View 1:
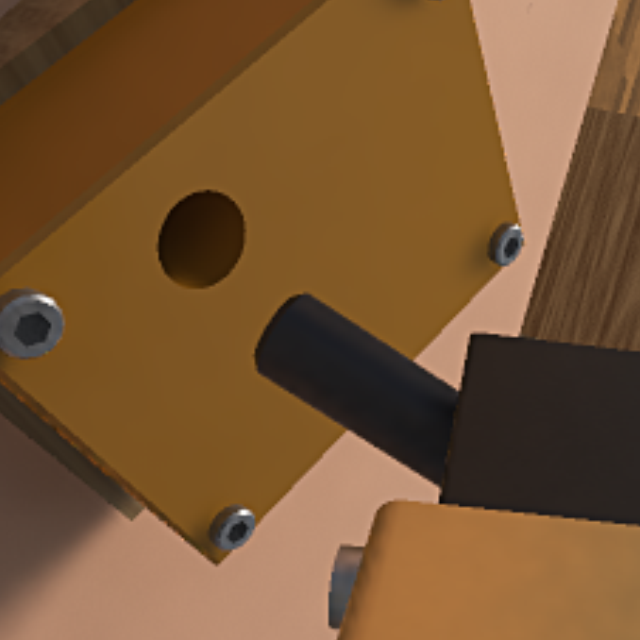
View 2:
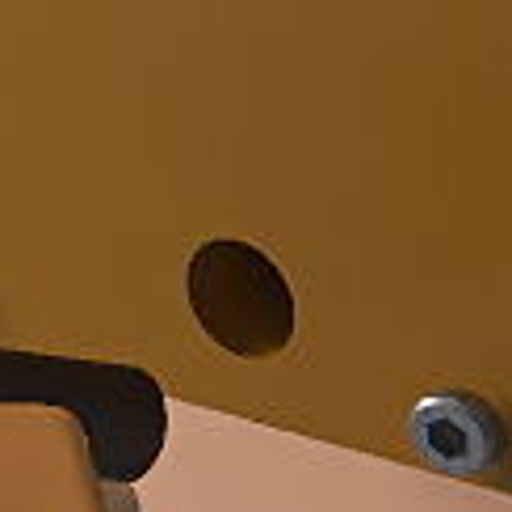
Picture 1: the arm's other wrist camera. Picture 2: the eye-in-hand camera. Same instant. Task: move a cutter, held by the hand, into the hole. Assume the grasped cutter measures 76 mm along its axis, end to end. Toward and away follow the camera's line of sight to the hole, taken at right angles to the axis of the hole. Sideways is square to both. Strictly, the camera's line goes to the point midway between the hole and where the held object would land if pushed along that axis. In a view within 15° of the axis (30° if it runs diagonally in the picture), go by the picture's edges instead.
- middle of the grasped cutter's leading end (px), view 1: [275, 328]
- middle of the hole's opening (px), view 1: [203, 241]
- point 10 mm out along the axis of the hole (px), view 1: [261, 276]
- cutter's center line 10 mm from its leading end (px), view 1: [360, 382]
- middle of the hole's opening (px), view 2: [238, 299]
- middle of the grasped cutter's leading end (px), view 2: [134, 426]
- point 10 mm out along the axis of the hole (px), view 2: [160, 344]
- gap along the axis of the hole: 19 mm
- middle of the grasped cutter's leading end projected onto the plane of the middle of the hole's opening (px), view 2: [288, 333]
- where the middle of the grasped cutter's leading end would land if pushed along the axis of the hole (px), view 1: [161, 255]

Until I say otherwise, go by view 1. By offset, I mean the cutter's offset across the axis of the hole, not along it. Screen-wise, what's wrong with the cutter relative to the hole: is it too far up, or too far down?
It's too far down on the screen.

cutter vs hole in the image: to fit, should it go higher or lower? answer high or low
high

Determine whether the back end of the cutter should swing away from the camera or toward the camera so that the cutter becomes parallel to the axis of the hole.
toward

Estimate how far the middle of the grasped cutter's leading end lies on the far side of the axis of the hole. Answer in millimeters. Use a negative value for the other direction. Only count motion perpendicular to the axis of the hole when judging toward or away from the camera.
-4
